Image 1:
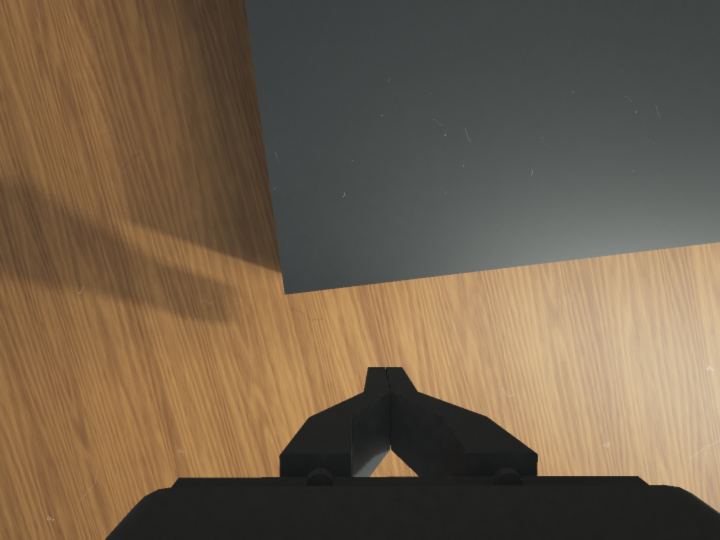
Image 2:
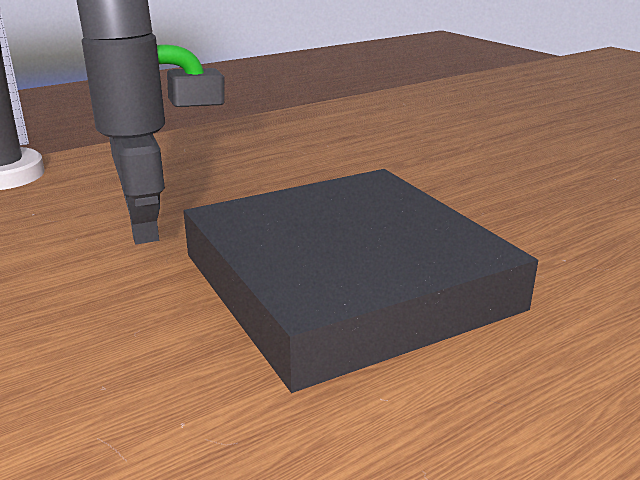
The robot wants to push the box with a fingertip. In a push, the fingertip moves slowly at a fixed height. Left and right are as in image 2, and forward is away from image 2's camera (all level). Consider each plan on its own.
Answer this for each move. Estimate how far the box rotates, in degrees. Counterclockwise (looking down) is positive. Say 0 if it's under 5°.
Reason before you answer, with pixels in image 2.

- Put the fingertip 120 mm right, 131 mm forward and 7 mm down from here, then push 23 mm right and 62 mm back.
Center of mass: (347, 257)
Path: (298, 184) to (321, 211)
Looking along the push, its line passes 3 mm left of the center of mass.
That leaves almost no lever to turn it.
Answer: 0

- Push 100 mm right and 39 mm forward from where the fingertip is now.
Center of mass: (347, 257)
Path: (146, 239) to (271, 218)
Looking along the push, its line passes 57 mm left of the center of mass.
Pushing on the left turns it clockwise.
Answer: -16

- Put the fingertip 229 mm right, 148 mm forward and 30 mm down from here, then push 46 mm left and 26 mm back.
Center of mass: (347, 257)
Path: (405, 199) to (361, 209)
Looking along the push, its line passes 95 mm right of the center of mass.
Pushing on the right turns it counterclockwise.
Answer: 11

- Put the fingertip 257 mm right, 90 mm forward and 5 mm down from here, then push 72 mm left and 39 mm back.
Center of mass: (347, 257)
Path: (443, 199) to (368, 217)
Looking along the push, its line passes 32 mm right of the center of mass.
Pushing on the right turns it counterclockwise.
Answer: 9

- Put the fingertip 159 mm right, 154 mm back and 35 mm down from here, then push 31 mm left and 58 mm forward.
Center of mass: (347, 257)
Path: (346, 400) to (299, 345)
Looking along the push, its line passes 80 mm left of the center of mass.
Pushing on the left turns it clockwise.
Answer: -15

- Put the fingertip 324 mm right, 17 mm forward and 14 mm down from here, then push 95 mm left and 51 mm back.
Center of mass: (347, 257)
Path: (535, 245) to (432, 275)
Looking along the push, its line passes 64 mm left of the center of mass.
Pushing on the left turns it clockwise.
Answer: -18
